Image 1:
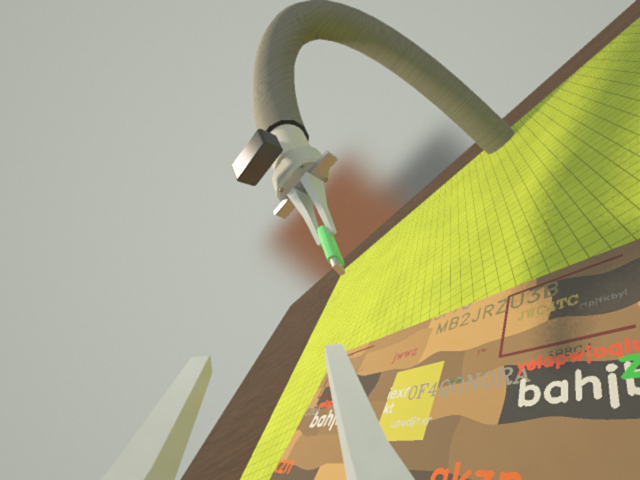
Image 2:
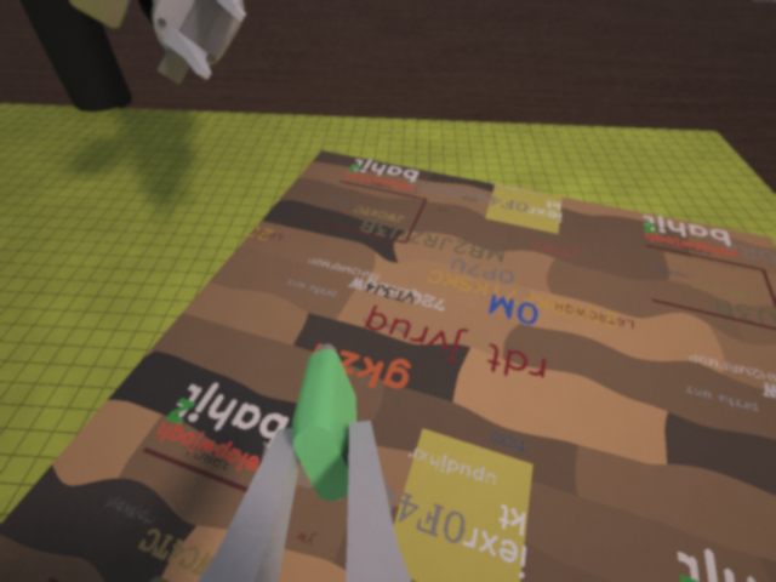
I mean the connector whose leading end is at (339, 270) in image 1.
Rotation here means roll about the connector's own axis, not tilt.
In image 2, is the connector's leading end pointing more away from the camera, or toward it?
Away
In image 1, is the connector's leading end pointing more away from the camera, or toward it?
Toward
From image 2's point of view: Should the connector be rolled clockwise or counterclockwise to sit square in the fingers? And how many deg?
Clockwise, 18°
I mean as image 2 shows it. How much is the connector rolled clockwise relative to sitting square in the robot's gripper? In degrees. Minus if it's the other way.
-18
